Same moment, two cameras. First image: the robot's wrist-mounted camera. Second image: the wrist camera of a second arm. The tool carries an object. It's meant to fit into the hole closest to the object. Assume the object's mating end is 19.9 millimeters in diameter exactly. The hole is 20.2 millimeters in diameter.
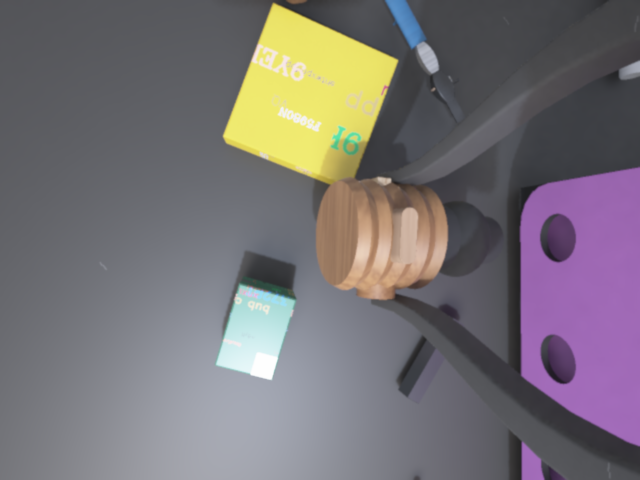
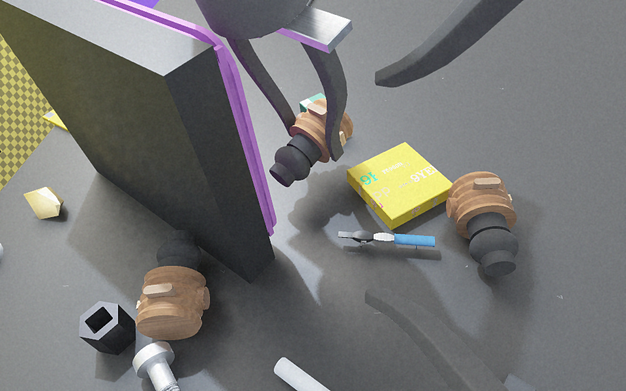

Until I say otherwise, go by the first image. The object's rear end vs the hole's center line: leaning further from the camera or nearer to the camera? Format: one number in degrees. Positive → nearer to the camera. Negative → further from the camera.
14

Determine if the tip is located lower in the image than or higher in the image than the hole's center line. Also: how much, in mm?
0.0 mm

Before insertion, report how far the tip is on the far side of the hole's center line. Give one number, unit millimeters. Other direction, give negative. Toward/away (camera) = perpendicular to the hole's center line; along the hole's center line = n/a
4.5

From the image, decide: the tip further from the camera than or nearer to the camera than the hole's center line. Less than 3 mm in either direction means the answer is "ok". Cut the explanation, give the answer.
Further

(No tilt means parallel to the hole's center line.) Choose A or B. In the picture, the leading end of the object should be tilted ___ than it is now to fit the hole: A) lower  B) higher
B

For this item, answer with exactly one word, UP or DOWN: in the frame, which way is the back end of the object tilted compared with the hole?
UP

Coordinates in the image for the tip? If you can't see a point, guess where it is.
(485, 240)

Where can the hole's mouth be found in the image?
(556, 238)

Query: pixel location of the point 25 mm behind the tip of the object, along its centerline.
(436, 238)

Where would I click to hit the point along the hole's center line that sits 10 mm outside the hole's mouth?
(534, 238)

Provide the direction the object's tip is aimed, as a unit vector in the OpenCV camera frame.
[0.93, 0.03, 0.37]

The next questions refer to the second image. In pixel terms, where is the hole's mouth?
(251, 199)

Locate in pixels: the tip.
(278, 178)

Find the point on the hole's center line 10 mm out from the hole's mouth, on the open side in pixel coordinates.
(260, 190)

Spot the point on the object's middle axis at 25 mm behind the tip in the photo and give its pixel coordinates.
(299, 155)

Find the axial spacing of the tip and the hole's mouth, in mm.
29.0

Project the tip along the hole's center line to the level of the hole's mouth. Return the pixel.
(252, 203)

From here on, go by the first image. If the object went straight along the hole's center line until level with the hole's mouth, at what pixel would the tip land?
(549, 238)
